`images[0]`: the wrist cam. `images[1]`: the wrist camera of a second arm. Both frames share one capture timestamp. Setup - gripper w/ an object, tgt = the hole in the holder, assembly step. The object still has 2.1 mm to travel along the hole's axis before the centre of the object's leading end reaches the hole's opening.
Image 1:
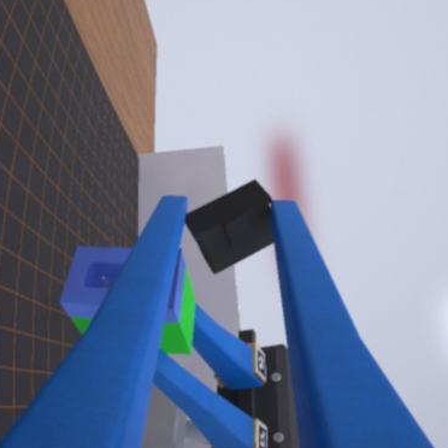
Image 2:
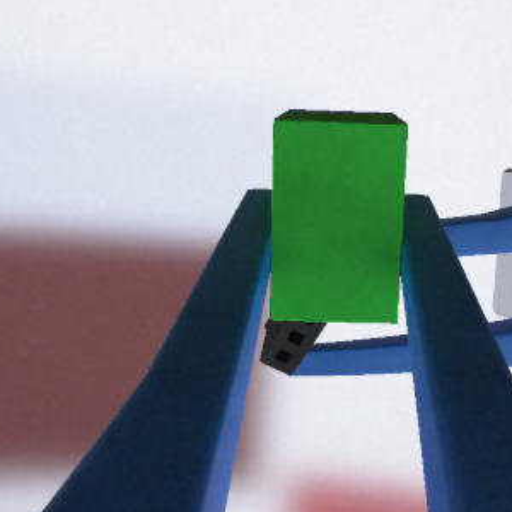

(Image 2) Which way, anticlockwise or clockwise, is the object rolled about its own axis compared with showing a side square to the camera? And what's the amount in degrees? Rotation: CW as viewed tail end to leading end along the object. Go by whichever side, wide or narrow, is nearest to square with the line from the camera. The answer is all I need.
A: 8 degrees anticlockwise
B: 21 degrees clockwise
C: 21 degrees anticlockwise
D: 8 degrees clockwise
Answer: C
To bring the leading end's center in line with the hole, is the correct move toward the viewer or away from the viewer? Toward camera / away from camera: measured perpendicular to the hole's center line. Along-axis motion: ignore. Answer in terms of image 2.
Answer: toward
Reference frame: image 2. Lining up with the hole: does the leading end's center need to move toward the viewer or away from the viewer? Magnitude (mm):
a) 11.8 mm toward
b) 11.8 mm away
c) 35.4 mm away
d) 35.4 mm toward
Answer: d
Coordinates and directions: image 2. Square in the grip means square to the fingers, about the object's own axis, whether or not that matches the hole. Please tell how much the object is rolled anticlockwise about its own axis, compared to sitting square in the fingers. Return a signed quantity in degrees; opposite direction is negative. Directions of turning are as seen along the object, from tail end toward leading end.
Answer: 27
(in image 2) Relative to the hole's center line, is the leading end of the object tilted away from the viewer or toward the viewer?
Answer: away
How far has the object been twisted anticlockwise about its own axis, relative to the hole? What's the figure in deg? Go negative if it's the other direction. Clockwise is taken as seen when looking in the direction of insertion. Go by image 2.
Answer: 27
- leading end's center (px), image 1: (240, 248)
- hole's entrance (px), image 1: (121, 275)
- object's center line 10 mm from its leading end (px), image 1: (232, 226)
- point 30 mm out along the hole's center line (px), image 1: (90, 204)
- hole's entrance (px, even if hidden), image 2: (338, 191)
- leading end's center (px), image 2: (295, 338)
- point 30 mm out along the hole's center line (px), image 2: (339, 169)
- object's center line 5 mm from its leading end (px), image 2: (297, 326)
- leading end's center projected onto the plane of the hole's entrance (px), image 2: (295, 341)
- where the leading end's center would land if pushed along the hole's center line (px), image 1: (241, 253)
